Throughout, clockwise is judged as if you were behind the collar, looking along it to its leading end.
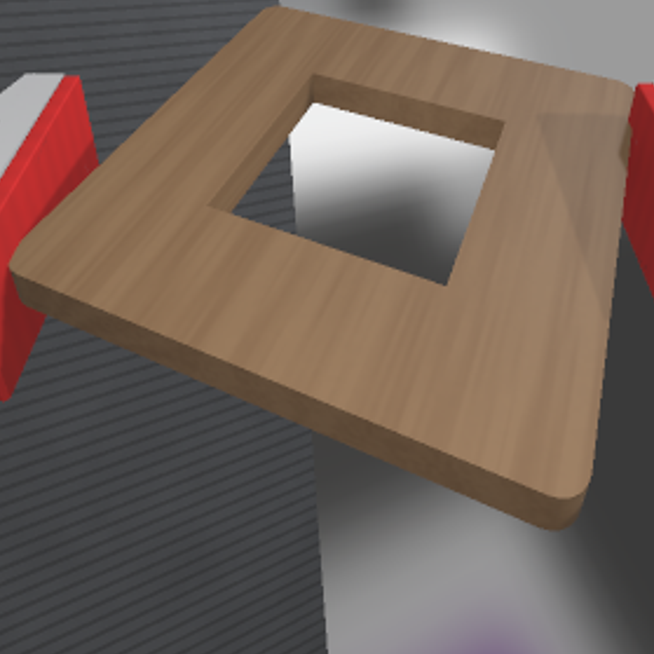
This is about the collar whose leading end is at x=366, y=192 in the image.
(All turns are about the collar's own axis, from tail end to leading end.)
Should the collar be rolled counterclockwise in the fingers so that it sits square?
yes

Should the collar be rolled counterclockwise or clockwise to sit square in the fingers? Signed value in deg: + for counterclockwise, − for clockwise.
22
